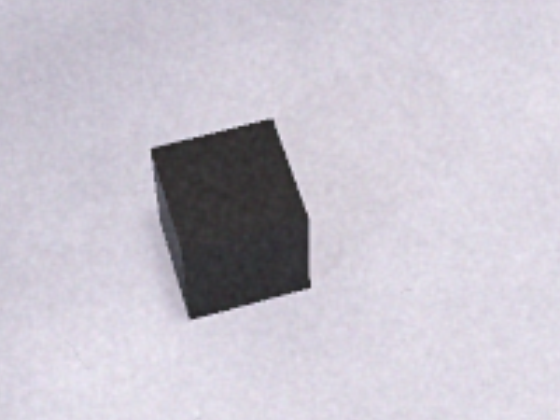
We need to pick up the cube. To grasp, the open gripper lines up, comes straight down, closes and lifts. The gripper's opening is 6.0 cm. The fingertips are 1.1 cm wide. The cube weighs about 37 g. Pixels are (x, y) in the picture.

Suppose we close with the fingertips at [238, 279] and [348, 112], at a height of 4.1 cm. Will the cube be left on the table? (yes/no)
yes
